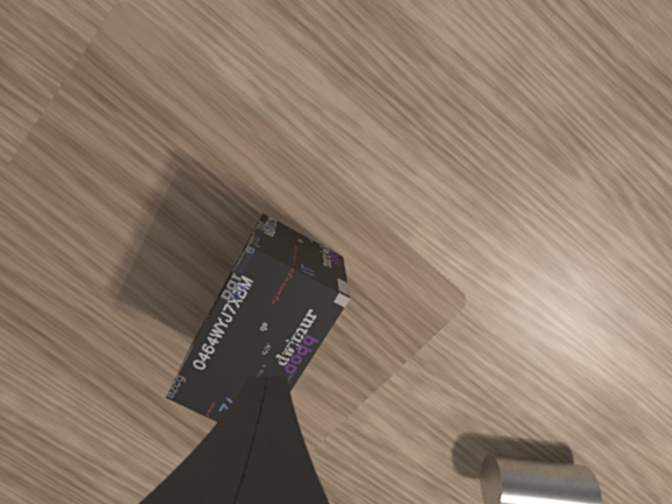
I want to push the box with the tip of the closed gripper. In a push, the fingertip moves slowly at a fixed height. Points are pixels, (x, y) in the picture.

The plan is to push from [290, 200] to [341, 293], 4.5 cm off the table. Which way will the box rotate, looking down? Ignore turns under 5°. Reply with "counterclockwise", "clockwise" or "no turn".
clockwise
